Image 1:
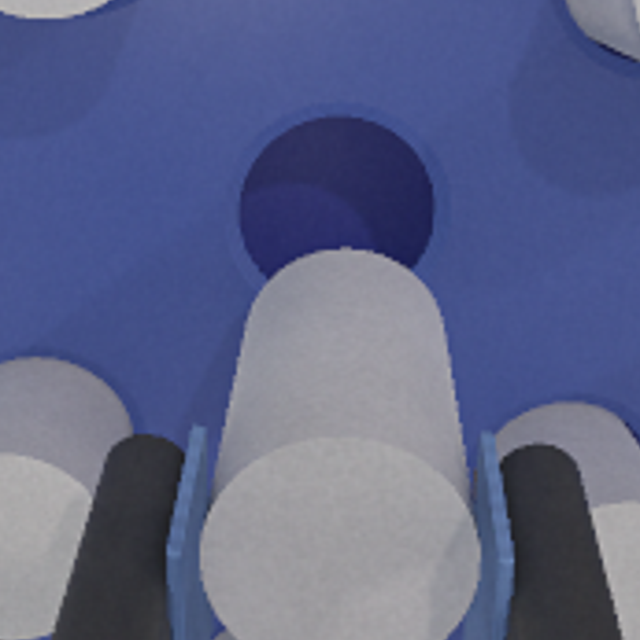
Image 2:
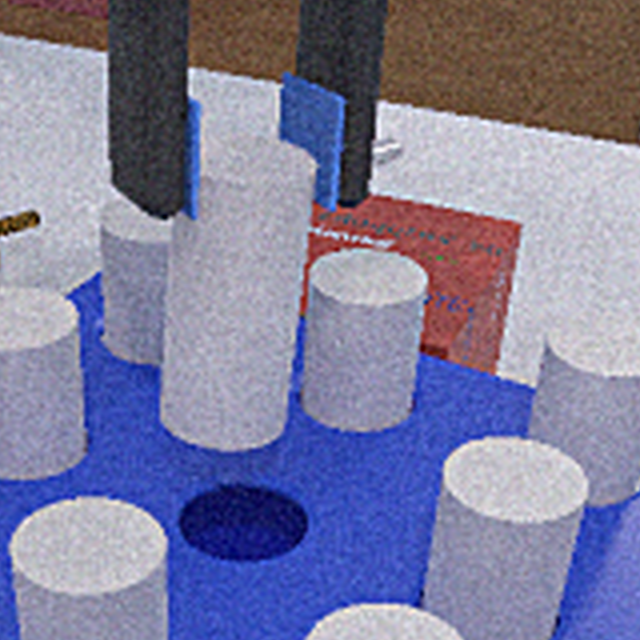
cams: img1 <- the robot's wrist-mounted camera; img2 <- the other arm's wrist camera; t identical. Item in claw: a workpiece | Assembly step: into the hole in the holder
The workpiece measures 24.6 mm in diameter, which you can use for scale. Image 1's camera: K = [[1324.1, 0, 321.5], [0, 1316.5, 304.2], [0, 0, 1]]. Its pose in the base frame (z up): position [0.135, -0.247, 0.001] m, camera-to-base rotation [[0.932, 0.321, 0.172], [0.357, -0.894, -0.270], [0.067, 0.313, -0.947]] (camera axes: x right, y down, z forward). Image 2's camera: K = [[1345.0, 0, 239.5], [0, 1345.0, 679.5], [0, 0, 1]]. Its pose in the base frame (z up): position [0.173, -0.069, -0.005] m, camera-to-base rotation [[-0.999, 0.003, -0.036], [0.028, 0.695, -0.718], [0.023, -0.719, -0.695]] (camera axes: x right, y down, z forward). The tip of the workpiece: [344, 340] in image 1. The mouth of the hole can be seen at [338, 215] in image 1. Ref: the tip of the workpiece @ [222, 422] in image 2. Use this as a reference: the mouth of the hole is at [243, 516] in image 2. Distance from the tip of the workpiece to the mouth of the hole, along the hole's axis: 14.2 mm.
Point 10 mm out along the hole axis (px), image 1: [344, 235]
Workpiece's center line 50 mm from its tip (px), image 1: [339, 553]
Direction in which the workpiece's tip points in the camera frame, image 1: [0.02, -0.36, 0.93]
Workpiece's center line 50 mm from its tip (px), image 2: [245, 166]
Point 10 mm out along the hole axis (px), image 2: [244, 474]
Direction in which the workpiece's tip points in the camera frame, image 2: [-0.09, 0.77, 0.64]
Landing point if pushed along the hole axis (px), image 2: [221, 481]
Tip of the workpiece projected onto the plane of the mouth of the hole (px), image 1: [336, 304]
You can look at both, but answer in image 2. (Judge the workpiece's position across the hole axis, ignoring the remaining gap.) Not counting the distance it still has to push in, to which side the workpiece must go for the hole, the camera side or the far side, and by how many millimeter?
To the camera side, 11.4 mm.
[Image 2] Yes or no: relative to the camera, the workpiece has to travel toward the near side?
Yes
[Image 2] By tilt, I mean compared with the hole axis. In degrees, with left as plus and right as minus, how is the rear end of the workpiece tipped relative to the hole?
-4°
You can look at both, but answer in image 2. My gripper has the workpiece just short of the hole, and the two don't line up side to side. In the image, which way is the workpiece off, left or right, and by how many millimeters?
Left, 4.6 mm
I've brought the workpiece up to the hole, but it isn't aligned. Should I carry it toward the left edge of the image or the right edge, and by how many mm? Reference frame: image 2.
The right edge, 4.6 mm
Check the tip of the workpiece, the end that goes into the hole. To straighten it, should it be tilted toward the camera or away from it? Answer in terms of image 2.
Away from it
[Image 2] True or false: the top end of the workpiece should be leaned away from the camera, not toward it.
False
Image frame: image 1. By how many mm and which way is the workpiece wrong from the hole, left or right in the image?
3.4 mm left
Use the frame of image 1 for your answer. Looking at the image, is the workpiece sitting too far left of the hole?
Yes
